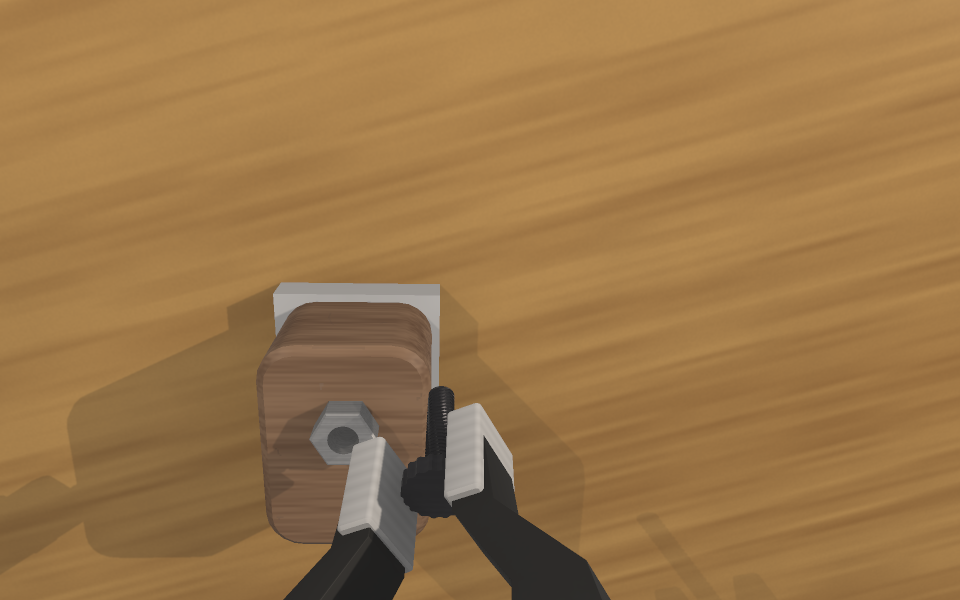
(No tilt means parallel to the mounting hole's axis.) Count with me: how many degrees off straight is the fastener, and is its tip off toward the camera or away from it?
17 degrees, toward the camera.
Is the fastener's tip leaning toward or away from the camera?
It's leaning toward the camera.
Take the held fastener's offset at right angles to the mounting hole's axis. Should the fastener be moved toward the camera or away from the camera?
away from the camera
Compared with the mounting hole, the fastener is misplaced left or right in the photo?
Right
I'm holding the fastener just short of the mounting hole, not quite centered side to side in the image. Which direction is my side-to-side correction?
Leftward.
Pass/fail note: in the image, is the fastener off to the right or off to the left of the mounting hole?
Off to the right
